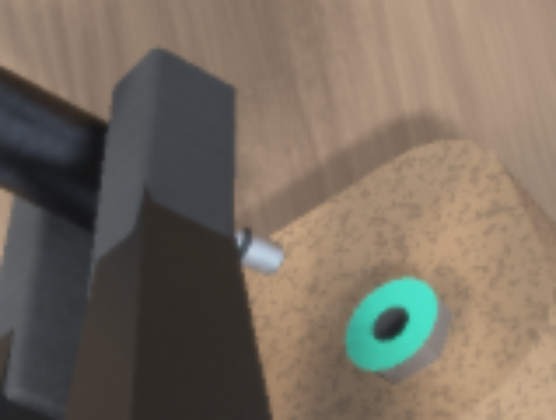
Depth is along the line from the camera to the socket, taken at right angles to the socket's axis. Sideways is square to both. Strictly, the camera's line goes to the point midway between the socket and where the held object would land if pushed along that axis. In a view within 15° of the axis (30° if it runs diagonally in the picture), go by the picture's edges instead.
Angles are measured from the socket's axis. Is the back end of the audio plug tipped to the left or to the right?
left
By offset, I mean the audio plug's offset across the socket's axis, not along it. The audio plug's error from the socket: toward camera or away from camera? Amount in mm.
Away from camera, 10.0 mm.
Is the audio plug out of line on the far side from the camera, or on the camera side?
On the far side from the camera, 10.0 mm.
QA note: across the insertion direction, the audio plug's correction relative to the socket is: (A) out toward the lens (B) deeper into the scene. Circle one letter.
A
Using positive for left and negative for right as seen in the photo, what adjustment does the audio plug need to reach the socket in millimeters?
-2.7 mm
